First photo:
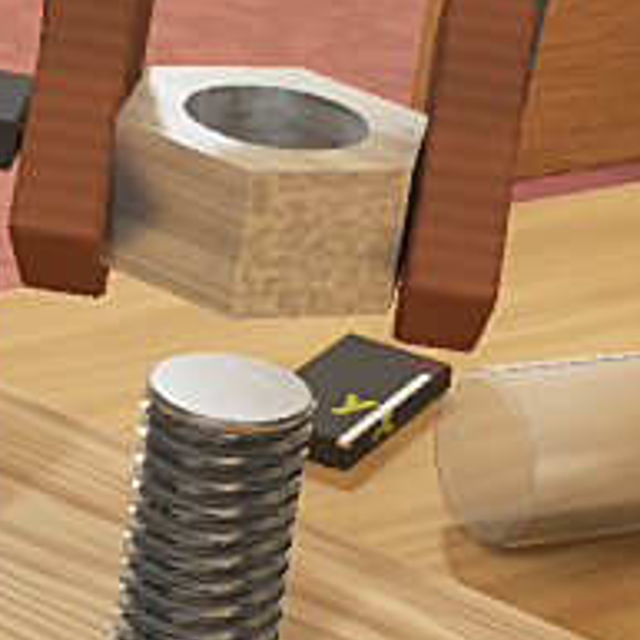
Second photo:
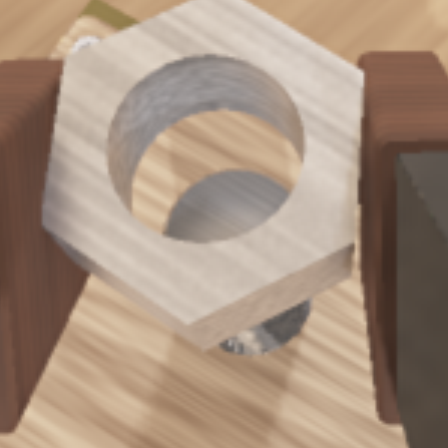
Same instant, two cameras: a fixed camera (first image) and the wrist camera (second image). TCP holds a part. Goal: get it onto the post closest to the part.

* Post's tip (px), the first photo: x=230, y=386
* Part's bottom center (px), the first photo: x=255, y=259
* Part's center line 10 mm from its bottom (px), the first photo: x=271, y=154
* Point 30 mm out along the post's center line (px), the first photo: x=276, y=74
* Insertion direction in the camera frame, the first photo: [-0.15, 0.93, 0.33]
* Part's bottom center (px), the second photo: x=219, y=192
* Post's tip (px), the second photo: x=235, y=237
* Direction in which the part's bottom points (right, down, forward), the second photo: [0.00, 0.37, 0.93]
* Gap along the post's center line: 0.0129 m
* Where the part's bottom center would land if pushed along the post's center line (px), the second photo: x=229, y=227
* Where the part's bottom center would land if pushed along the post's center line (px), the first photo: x=236, y=391
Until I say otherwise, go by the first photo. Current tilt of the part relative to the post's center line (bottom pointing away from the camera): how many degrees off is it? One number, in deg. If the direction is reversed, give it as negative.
0
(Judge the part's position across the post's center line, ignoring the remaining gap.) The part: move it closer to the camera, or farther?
Farther
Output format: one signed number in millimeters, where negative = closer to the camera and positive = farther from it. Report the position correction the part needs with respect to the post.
1.0
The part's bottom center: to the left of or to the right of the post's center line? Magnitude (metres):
0.0006 m right
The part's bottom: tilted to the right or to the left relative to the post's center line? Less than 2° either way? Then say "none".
none
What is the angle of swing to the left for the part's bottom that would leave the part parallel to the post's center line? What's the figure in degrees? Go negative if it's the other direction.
0
